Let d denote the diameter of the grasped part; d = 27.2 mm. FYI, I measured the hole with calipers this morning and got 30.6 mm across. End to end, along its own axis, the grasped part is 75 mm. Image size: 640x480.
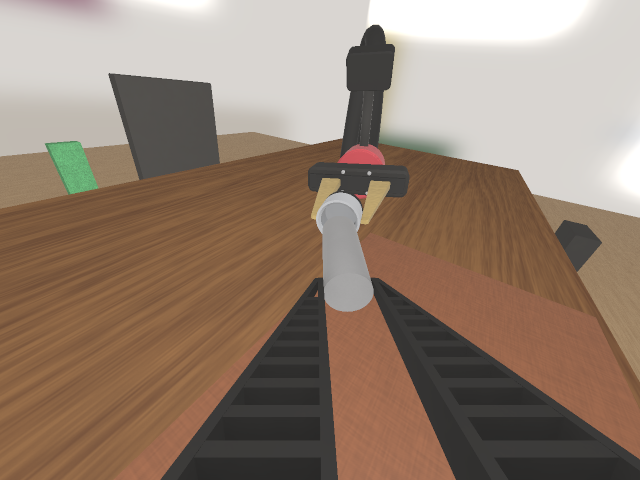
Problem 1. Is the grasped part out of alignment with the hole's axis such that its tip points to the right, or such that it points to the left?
Left
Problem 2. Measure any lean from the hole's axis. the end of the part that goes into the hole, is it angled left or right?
left
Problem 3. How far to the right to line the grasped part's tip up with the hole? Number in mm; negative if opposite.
-4.3
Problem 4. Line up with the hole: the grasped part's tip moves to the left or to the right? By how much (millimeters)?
4.3 mm left
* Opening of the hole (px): [337, 221]
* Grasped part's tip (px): [339, 231]
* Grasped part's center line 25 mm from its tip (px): [341, 246]
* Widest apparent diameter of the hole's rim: 35 px
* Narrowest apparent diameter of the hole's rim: 32 px
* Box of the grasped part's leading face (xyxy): [322, 215, 355, 245]
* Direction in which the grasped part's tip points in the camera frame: [0.01, -0.48, 0.88]
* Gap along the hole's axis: 14.3 mm
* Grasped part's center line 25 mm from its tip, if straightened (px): [333, 246]
